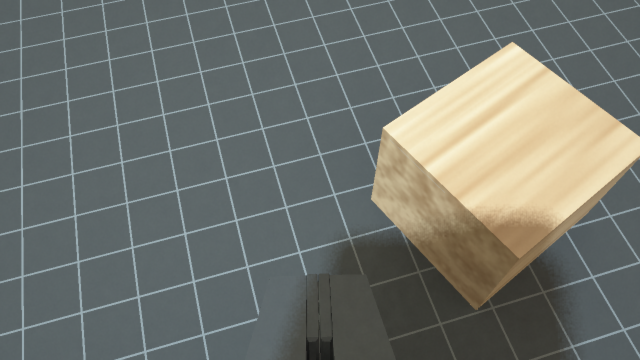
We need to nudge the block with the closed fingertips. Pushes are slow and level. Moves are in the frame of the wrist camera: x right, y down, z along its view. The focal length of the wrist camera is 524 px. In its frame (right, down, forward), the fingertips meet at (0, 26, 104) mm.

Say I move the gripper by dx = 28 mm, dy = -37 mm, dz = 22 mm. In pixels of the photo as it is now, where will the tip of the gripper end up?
(435, 132)

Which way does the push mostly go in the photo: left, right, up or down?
up

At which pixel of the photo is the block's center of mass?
(494, 175)

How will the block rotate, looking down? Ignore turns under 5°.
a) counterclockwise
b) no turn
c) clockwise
c

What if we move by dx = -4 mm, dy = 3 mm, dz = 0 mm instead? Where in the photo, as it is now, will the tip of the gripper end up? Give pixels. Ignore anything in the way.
(301, 324)
